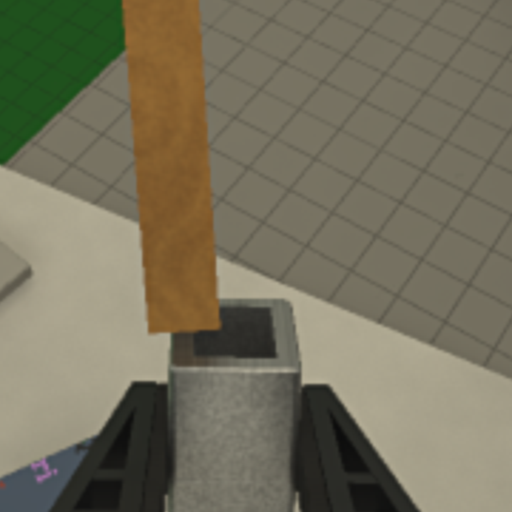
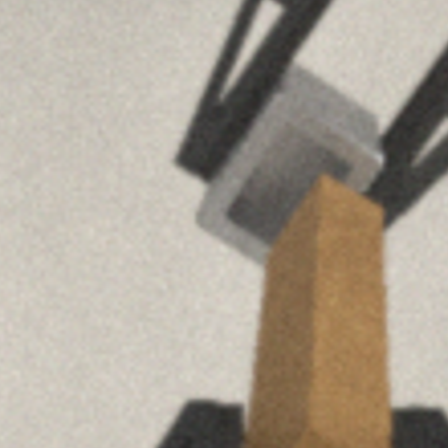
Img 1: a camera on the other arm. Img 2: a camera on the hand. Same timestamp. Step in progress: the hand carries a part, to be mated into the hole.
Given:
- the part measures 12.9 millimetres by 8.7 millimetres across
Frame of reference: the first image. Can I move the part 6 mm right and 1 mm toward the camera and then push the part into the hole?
Not yet. Tilt the part's rear end 5° right and 8° toward the camera, pivoting on its tip. Then make that move, and guide it straight in.
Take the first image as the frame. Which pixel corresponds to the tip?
(184, 315)
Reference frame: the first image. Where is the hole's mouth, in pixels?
(234, 330)
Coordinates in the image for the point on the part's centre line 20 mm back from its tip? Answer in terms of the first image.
(173, 159)
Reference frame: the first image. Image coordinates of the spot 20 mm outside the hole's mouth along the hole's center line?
(238, 179)
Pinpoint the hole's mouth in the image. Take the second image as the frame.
(288, 191)
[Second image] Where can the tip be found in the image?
(324, 231)
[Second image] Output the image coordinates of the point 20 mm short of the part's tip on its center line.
(321, 306)
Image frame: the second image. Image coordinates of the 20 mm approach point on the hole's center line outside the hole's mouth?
(282, 234)
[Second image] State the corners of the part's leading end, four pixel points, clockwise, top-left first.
(321, 172), (382, 208), (326, 288), (266, 254)
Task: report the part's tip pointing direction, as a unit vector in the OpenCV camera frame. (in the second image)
[0.04, -0.35, 0.93]
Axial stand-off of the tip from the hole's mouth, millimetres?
1 mm
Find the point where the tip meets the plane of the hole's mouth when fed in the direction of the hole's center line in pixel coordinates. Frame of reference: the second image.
(324, 228)
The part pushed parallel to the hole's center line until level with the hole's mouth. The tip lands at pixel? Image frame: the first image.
(184, 324)
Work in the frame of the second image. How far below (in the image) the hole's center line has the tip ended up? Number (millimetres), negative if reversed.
5
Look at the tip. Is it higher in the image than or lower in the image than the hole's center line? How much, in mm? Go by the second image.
5 mm lower
